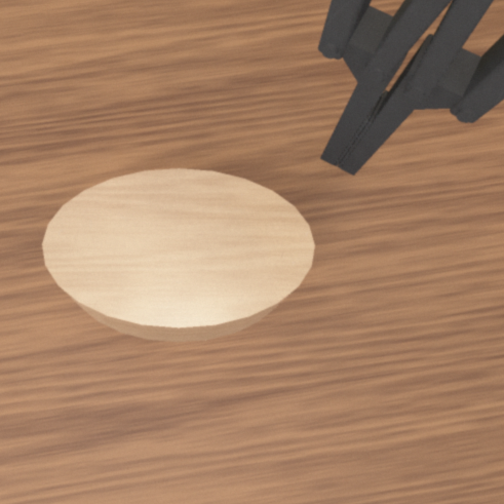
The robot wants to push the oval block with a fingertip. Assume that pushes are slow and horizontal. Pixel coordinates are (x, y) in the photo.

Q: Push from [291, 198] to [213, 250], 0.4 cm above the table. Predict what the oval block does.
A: It slides along with almost no turn.
